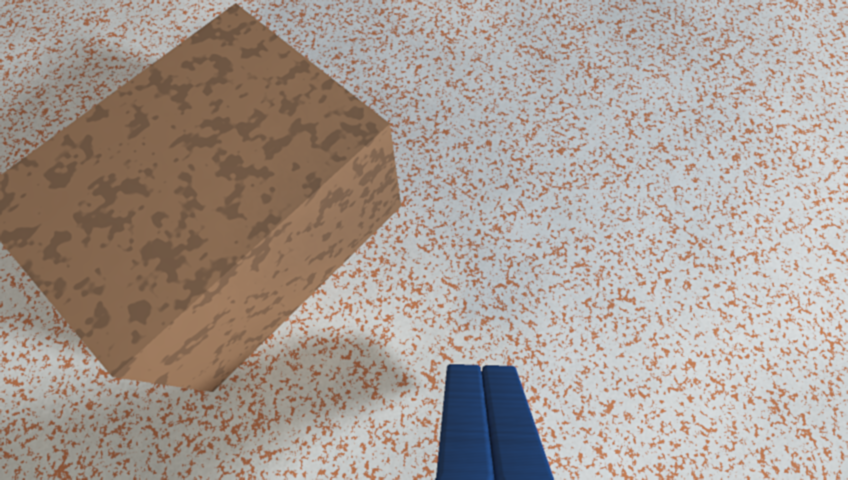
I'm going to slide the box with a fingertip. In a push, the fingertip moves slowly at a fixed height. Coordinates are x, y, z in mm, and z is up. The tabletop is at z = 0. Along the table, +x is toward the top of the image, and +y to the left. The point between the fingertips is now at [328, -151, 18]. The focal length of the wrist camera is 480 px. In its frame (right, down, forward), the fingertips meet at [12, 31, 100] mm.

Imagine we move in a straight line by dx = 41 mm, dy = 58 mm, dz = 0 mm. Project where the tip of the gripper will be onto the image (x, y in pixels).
[232, 209]

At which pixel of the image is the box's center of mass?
[223, 203]

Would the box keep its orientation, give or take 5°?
Yes
